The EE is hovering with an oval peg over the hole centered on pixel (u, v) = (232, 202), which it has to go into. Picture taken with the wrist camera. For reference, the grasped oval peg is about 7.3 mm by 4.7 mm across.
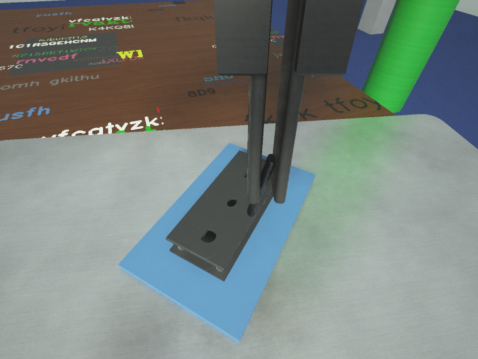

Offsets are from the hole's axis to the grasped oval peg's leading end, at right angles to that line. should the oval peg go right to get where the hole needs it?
no
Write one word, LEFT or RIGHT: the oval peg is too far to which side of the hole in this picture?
RIGHT
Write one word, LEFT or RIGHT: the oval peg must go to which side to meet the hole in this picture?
LEFT
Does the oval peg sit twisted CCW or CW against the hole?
It sits twisted 27° CCW.
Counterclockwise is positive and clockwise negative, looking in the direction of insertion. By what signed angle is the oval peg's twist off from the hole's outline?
+27°
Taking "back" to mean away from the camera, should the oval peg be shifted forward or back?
back
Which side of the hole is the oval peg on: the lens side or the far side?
the lens side
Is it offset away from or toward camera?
Toward
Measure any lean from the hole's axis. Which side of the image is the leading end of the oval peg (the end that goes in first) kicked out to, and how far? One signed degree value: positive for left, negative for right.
10°
